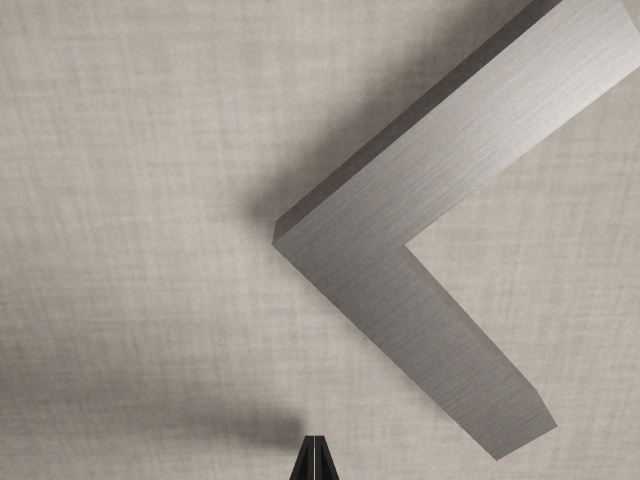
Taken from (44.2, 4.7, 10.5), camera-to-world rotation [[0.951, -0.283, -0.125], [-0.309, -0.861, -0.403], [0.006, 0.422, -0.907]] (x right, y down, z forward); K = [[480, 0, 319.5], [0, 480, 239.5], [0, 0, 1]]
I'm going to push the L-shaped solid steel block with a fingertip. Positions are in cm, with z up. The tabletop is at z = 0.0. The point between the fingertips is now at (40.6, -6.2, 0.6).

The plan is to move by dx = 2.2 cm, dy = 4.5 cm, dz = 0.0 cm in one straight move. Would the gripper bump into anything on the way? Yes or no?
Yes

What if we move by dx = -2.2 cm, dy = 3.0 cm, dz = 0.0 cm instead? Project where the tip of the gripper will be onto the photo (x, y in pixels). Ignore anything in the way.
(201, 398)
